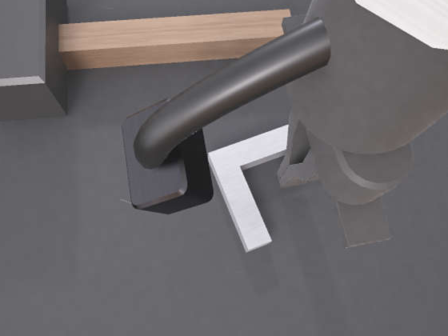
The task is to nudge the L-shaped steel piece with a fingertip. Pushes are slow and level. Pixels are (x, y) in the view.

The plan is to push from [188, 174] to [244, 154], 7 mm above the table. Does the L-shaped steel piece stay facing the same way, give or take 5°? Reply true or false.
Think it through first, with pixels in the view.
In the view, it goes mostly right.
The center of mass is at [263, 167].
The push's line passes above the center of mass.
Pushing right, above the center of mass, turns it clockwise.
Answer: false
